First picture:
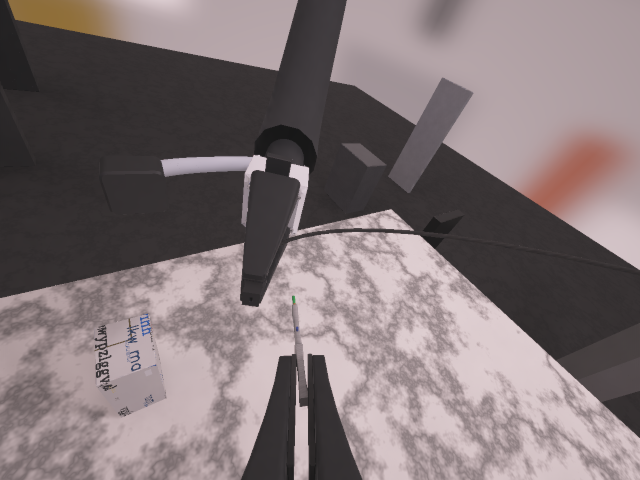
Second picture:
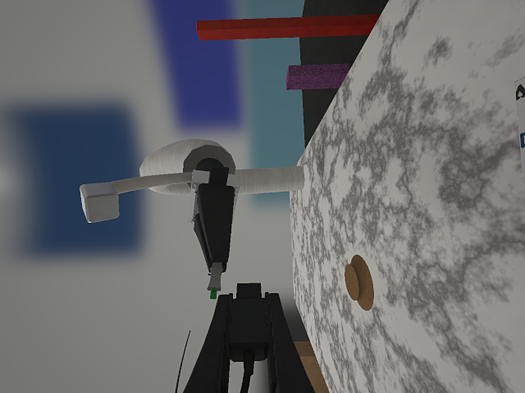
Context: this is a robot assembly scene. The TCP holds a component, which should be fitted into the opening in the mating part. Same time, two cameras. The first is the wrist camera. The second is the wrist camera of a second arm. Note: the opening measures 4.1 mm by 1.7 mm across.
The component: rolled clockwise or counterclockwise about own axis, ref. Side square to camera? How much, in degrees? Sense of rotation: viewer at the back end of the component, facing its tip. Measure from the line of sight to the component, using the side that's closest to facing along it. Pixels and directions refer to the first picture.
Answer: Can't tell exactly from this view: probably between 12° clockwise and 45° counterclockwise. A closer look or another angle would help.
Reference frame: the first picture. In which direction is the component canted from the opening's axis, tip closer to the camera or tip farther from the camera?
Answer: farther
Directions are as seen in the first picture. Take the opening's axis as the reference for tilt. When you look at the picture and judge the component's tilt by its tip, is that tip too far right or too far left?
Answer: The tip is too far left.
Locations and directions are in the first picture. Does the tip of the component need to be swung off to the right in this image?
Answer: Yes.
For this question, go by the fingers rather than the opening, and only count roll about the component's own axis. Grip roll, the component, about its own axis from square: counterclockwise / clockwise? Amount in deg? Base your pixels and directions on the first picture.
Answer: Can't tell exactly from this view: somewhere between 22° clockwise and 12° counterclockwise. A closer look or another angle would help.
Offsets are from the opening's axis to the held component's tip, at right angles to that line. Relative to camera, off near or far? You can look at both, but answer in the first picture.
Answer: Near
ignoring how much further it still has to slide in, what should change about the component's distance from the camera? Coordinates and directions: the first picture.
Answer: make it farther
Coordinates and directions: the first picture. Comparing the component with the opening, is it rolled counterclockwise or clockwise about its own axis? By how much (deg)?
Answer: Unclear from this view: somewhere between 12° clockwise and 22° counterclockwise. A closer look or another angle would help.
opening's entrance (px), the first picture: [250, 299]
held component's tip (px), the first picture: [293, 297]
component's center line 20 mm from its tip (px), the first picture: [297, 334]
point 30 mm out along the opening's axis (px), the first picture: [238, 351]
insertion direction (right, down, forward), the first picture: [0.00, -0.65, 0.76]
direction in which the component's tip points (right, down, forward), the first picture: [-0.16, -0.62, 0.77]
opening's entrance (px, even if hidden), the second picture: [249, 289]
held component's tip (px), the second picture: [213, 298]
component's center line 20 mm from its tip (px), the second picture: [215, 275]
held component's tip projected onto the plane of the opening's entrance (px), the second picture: [210, 315]
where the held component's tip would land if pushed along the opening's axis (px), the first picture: [295, 281]
